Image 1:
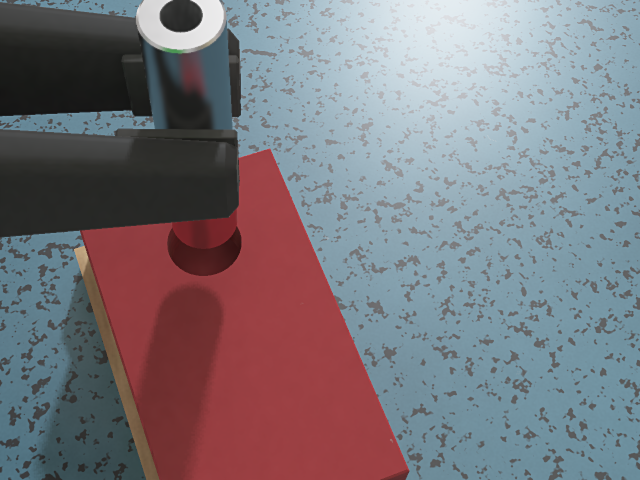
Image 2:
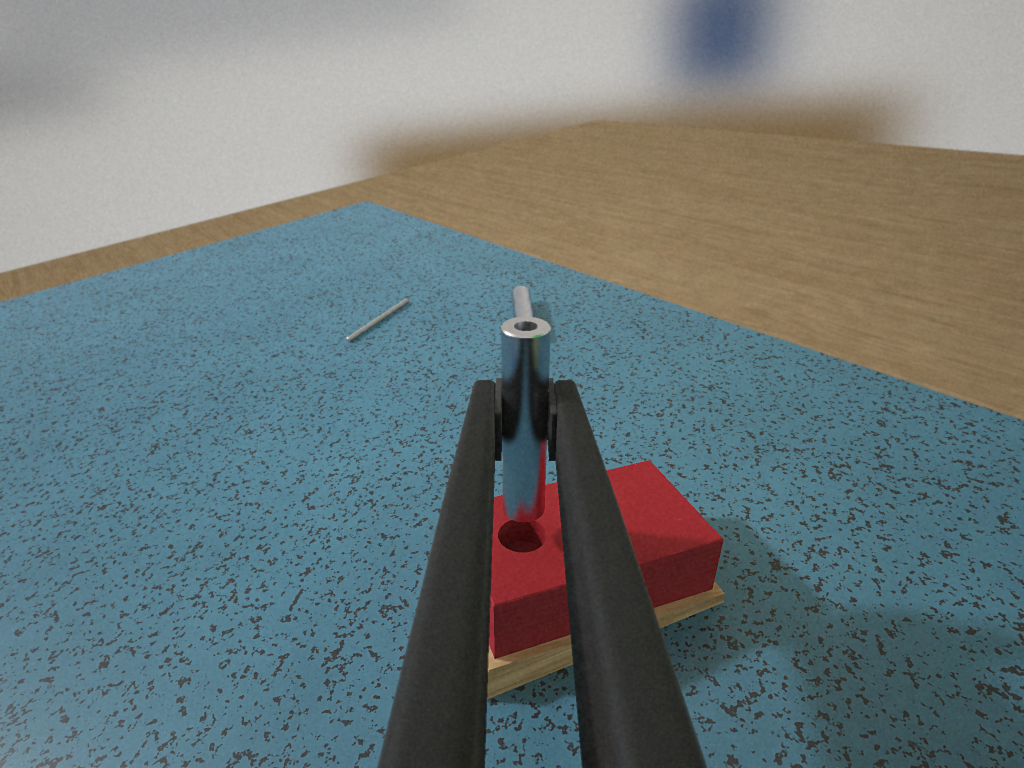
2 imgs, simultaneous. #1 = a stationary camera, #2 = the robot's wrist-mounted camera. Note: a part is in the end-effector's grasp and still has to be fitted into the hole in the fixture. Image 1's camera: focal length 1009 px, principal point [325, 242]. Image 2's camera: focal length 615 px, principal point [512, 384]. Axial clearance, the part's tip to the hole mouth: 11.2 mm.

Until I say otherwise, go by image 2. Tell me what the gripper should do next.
It's lined up and straight, so guide it straight in.
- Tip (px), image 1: [204, 219]
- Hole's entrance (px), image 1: [204, 242]
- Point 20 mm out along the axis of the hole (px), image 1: [199, 197]
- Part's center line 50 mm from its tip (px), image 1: [188, 75]
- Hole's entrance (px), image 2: [522, 534]
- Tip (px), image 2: [523, 507]
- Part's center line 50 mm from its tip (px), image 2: [525, 374]
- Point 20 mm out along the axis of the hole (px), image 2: [522, 488]
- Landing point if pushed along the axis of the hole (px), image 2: [523, 533]
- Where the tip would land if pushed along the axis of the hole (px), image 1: [207, 244]

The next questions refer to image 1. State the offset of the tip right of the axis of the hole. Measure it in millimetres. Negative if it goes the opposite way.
0.6
